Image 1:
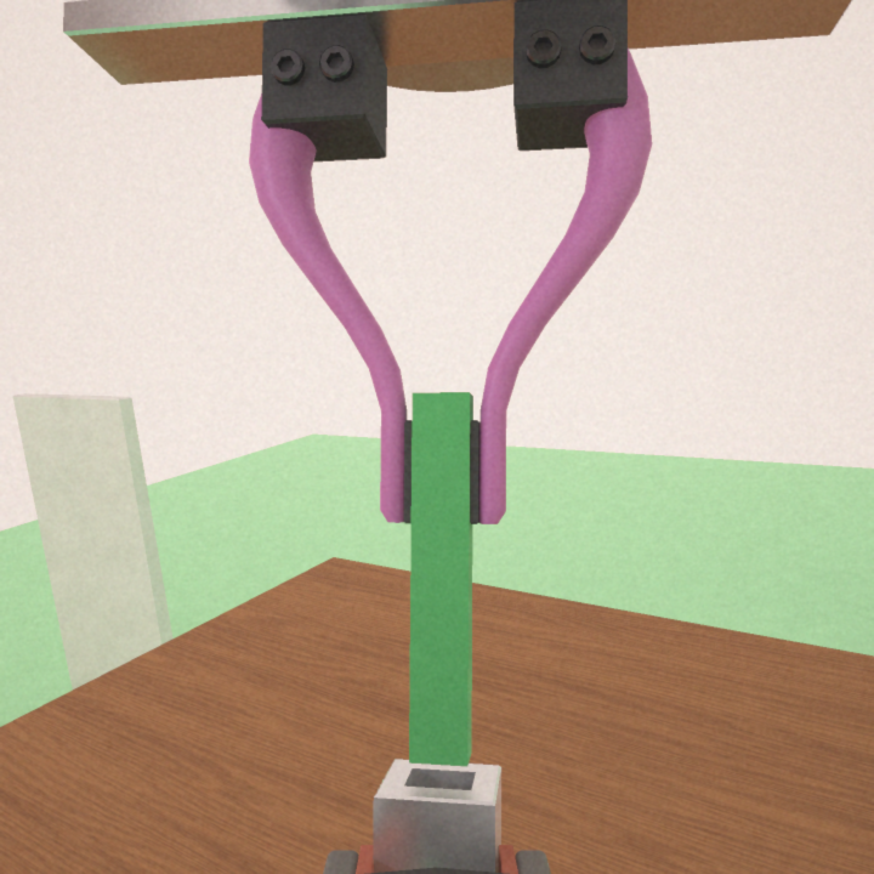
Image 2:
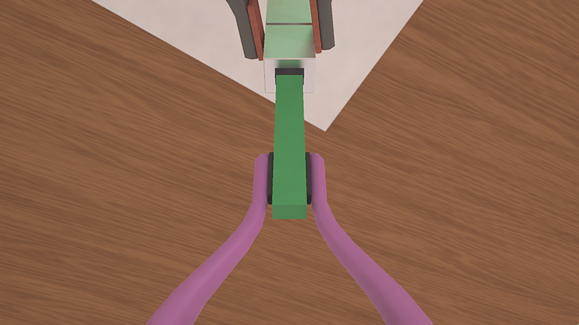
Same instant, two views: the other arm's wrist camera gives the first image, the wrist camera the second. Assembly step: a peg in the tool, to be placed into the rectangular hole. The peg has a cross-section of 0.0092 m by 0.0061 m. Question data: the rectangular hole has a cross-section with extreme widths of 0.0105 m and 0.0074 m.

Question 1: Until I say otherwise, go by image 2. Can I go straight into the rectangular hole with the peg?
Yes. It's lined up and straight, so slide it straight in.
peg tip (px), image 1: x=440, y=757
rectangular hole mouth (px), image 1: x=440, y=778
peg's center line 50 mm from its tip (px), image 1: x=443, y=442
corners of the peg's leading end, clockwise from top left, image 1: x=415, y=749, x=471, y=752, x=467, y=766, x=408, y=763
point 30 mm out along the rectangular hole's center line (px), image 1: x=442, y=587
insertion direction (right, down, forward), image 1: [-0.01, 1.00, -0.05]
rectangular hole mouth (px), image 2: x=289, y=76
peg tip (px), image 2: x=289, y=82
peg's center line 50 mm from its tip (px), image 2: x=289, y=189
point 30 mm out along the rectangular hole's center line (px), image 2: x=289, y=133
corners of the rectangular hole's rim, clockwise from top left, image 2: x=274, y=68, x=304, y=68, x=303, y=84, x=275, y=84
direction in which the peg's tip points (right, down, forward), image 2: [0.00, -0.72, 0.69]
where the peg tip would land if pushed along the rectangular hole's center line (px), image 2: x=289, y=76
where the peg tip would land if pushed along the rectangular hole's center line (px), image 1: x=440, y=778
